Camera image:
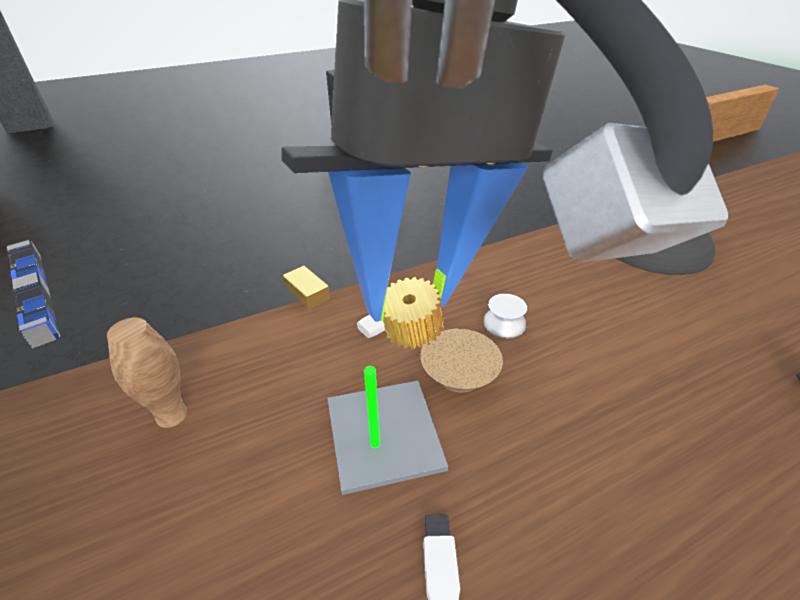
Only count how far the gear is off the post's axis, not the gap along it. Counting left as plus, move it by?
23.8 mm

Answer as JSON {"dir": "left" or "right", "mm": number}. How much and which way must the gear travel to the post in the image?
{"dir": "left", "mm": 23.8}

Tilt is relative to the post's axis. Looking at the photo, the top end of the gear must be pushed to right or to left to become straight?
right

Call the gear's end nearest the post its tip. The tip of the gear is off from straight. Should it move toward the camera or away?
toward

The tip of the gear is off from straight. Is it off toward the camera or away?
away

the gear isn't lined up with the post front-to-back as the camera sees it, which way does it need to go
forward, toward the camera
